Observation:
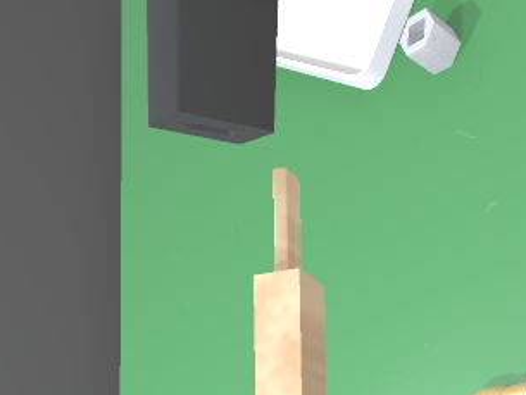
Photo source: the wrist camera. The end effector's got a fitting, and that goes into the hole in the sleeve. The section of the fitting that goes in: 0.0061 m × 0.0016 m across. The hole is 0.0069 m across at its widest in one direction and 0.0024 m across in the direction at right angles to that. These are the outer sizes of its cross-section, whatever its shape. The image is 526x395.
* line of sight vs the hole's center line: 77 deg
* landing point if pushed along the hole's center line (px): (289, 140)
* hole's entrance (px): (211, 129)
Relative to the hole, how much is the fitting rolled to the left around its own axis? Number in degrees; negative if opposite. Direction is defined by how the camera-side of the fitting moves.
-32
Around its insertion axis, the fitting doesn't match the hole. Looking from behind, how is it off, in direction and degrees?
Clockwise by 32°
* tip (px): (288, 176)
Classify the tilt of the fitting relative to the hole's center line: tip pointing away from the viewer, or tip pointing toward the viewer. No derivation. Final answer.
away
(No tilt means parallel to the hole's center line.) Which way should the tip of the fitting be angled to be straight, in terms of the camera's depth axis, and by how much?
Toward the camera, 15°
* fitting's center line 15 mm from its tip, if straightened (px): (283, 292)
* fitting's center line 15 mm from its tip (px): (290, 287)
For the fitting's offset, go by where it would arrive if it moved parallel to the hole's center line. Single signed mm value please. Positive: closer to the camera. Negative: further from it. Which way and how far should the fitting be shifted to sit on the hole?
4
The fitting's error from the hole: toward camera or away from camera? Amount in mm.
Away from camera, 4 mm.
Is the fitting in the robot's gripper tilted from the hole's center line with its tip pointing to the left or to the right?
left
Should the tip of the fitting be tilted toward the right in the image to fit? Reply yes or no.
yes
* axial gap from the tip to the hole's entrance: 4 mm
